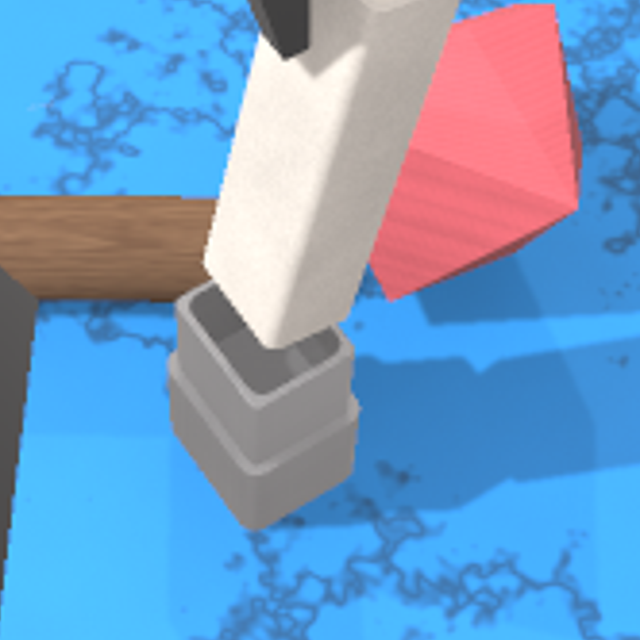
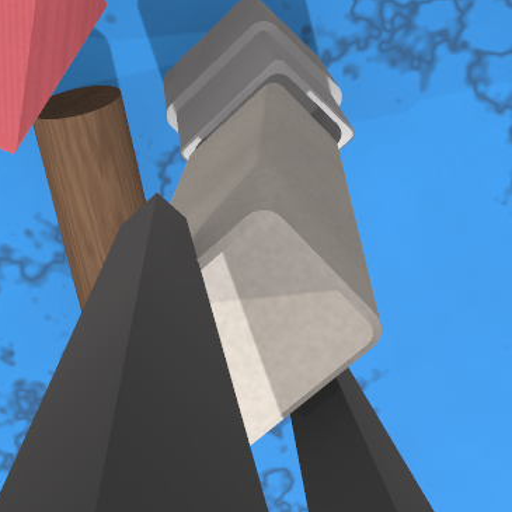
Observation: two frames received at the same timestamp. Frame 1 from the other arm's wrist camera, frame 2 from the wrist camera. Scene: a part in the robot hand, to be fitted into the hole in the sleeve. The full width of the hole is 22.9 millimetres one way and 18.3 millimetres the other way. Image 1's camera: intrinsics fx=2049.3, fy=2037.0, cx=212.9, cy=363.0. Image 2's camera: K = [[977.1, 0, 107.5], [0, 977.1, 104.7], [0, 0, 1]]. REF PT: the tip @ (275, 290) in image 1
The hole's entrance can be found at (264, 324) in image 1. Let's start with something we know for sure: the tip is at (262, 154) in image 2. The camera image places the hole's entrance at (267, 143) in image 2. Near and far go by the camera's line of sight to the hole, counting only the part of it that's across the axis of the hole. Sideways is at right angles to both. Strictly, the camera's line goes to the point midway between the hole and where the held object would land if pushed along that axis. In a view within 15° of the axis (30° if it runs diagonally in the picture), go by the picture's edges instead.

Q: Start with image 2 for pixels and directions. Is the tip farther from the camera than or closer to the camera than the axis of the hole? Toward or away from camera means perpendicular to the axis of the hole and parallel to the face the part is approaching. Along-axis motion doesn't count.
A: Closer

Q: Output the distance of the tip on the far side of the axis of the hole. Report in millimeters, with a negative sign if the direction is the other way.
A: -1.9

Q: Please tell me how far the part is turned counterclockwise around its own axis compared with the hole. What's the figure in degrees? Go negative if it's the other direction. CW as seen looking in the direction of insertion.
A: -1

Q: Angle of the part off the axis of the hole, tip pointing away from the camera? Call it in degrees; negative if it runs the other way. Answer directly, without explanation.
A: +10

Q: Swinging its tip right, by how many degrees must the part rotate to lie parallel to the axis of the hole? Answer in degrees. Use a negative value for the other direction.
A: -5

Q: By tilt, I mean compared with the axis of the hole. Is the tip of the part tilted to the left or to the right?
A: The tip is tilted to the right.
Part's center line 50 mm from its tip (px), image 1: (336, 86)
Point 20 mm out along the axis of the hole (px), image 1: (266, 263)
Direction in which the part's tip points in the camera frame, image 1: [-0.16, 0.57, 0.80]
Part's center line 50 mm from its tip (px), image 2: (253, 244)
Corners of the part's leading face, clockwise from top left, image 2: (189, 160), (273, 83), (336, 148), (251, 223)
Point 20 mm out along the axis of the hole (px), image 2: (283, 186)
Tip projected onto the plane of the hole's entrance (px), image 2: (256, 137)
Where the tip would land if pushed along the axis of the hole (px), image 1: (274, 316)

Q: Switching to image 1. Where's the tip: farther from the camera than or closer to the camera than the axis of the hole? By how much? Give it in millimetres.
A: Farther, 1.8 mm
